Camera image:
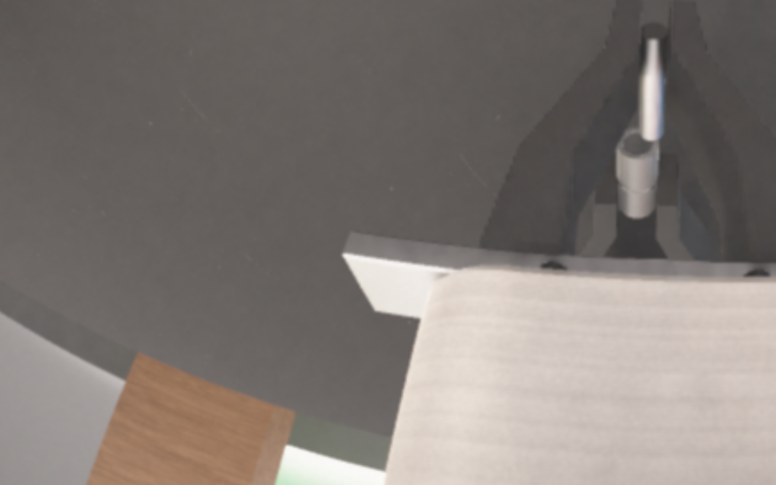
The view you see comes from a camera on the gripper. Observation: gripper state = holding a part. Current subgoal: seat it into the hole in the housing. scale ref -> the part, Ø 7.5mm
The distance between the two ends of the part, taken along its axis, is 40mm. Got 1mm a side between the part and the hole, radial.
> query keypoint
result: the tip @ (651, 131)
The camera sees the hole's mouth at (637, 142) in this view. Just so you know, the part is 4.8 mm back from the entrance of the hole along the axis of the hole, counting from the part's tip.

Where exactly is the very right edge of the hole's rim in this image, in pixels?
(652, 142)
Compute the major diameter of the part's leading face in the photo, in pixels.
24 px
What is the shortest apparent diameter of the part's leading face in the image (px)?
18 px
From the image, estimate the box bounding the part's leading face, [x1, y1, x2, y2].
[639, 122, 663, 140]
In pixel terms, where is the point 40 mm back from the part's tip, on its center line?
(653, 32)
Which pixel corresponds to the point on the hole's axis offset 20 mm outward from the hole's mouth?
(638, 99)
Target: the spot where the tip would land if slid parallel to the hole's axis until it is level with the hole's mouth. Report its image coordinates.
(651, 140)
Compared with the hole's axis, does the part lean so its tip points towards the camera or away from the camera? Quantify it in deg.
0°
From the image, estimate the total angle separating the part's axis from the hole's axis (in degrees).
0°
